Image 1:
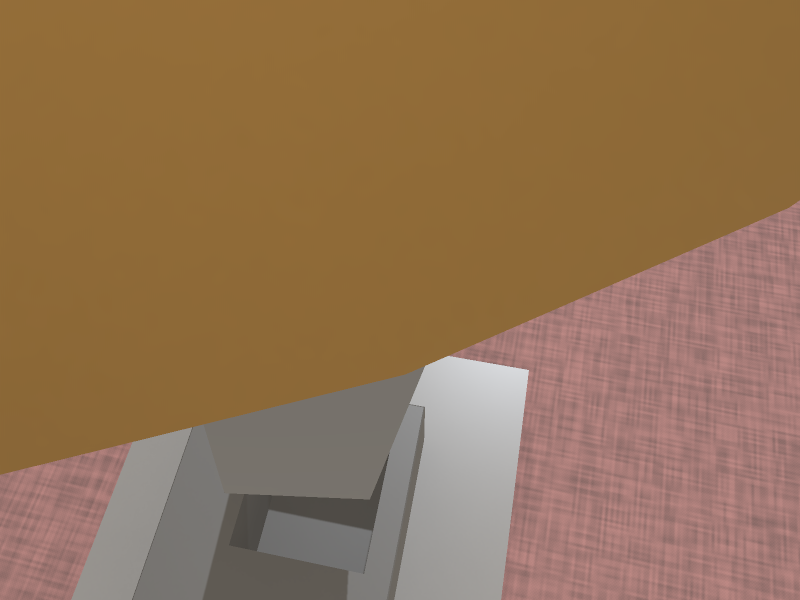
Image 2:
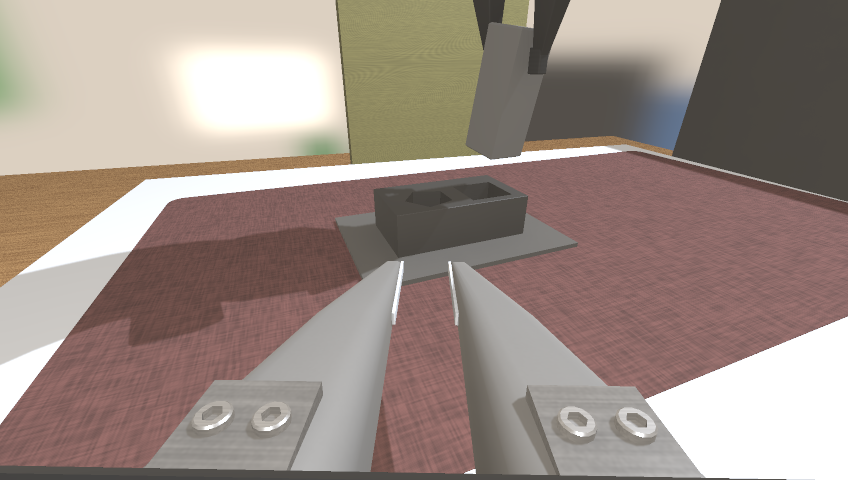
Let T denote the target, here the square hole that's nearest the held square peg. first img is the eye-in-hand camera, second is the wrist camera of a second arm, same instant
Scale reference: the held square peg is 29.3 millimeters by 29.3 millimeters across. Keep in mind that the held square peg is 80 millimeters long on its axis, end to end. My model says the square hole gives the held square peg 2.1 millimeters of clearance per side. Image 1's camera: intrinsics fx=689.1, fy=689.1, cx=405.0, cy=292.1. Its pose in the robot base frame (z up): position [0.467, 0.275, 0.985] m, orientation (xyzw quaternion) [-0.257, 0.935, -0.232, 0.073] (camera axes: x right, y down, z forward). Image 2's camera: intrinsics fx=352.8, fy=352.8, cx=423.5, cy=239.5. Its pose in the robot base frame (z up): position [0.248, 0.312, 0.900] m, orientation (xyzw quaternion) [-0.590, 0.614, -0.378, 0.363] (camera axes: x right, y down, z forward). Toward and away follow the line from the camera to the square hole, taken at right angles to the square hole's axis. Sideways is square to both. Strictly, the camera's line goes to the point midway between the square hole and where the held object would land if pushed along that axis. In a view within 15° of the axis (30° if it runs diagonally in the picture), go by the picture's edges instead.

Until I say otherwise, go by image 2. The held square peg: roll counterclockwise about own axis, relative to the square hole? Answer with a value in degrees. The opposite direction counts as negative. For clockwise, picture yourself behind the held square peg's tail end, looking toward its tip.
+11
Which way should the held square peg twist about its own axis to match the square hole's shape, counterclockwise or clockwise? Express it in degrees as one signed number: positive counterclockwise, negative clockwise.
-11
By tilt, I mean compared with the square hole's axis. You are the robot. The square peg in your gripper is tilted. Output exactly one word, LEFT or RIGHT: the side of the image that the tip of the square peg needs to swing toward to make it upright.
RIGHT
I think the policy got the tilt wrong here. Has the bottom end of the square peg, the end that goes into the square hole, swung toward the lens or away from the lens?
away
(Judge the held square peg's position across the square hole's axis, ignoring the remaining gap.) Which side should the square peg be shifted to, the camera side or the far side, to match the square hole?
The camera side, 3.4 mm.
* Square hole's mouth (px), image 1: [313, 489]
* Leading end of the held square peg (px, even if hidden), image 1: [303, 429]
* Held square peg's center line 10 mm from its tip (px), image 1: [304, 412]
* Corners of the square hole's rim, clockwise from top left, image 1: [268, 413], [392, 437], [364, 573], [228, 545]
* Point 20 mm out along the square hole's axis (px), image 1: [301, 469]
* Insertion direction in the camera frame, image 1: [0.02, 0.47, 0.88]
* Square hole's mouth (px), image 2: [481, 190]
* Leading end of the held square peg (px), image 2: [492, 151]
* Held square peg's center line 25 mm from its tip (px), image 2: [500, 117]
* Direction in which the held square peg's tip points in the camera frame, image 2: [-0.12, 0.83, 0.55]
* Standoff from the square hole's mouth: 29.7 mm
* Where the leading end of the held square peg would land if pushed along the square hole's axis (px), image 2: [489, 189]
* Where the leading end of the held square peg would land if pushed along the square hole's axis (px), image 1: [321, 463]
